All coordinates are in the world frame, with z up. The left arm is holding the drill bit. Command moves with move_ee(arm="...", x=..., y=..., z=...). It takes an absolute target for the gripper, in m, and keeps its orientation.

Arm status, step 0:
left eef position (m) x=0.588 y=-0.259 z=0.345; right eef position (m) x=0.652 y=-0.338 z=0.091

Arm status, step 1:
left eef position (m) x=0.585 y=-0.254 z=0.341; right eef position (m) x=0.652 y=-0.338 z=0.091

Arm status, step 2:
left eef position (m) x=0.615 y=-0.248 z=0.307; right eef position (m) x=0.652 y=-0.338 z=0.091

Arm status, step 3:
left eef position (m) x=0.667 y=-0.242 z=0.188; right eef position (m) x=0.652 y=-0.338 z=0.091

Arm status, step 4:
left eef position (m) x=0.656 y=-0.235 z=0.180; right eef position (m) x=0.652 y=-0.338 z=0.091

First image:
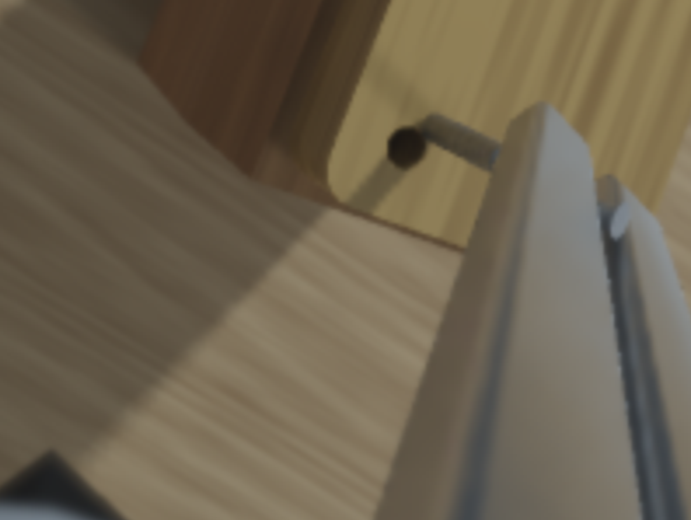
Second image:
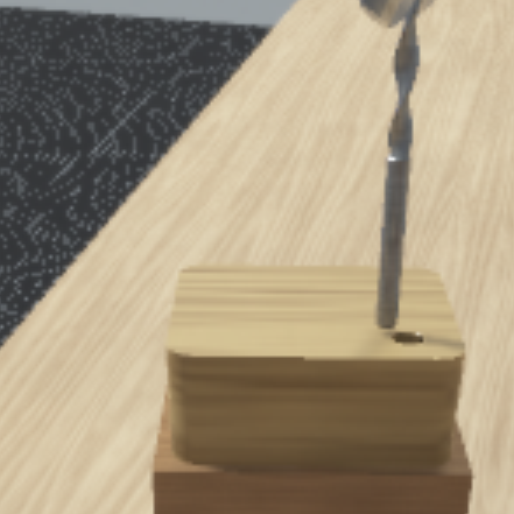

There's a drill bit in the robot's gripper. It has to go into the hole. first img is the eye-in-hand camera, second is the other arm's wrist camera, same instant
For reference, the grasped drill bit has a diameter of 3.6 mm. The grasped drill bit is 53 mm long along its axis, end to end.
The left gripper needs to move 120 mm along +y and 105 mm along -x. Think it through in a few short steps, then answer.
Now at x=0.656 y=-0.235 z=0.180
Move by x=-0.105 y=0.120 z=0.000
x: 0.656 - 0.105 = 0.551
y: -0.235 + 0.120 = -0.115
z: 0.180 + 0.000 = 0.180
=> move_ee(arm="left", x=0.551, y=-0.115, z=0.180)
